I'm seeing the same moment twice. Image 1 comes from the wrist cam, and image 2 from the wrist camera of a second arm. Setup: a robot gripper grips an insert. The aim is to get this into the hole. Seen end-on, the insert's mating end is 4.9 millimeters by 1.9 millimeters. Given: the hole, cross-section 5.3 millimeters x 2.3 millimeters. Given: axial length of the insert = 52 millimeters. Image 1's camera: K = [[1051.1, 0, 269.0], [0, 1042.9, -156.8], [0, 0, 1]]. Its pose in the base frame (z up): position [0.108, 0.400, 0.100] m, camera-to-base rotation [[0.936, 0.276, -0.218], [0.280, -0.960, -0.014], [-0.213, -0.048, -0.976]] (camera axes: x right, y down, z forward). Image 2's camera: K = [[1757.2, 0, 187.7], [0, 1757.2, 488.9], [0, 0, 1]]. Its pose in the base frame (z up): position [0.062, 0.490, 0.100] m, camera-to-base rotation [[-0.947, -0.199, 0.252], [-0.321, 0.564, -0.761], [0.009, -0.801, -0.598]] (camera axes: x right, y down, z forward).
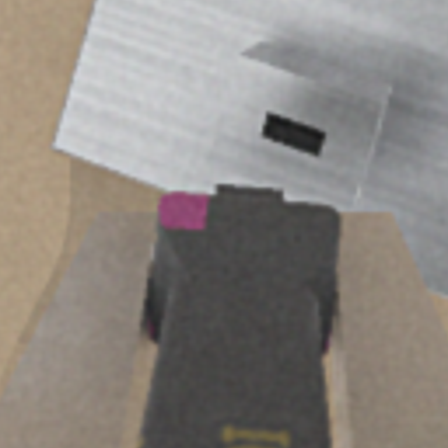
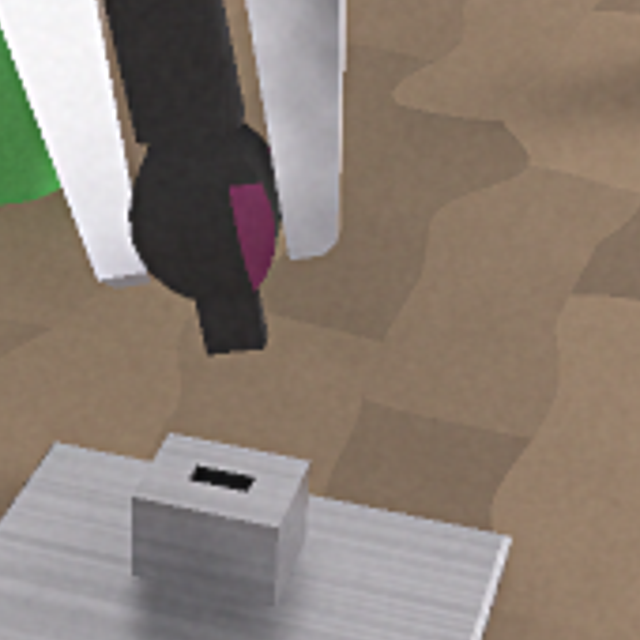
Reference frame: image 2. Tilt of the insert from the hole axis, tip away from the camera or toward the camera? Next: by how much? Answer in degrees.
Toward, 4°

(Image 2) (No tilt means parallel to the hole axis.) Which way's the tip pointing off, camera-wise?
Toward the camera.
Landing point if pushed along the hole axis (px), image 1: (281, 158)
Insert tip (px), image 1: (248, 198)
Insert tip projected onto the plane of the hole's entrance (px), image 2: (234, 464)
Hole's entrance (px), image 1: (293, 134)
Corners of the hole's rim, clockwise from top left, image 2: (196, 465), (255, 477), (248, 492), (188, 480)
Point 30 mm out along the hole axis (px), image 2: (230, 153)
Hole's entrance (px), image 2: (222, 478)
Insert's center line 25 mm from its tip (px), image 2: (174, 52)
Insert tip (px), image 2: (238, 346)

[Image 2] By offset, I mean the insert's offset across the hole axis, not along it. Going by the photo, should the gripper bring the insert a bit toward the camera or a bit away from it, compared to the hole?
A bit toward the camera, 2 mm.

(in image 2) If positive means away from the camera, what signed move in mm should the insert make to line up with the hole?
-2 mm
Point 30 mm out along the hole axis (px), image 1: (190, 253)

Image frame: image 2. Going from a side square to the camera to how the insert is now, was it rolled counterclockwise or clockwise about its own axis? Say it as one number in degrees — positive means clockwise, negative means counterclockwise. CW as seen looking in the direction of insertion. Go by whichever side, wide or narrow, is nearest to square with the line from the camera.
12
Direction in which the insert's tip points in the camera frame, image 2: [0.20, 0.83, 0.52]
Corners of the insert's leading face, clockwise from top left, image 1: (216, 182), (283, 188), (281, 214), (213, 208)

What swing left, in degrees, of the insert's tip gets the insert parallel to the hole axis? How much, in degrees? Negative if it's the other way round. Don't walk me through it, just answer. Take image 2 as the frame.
12

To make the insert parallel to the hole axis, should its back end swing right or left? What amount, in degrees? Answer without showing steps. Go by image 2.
Right, 12°
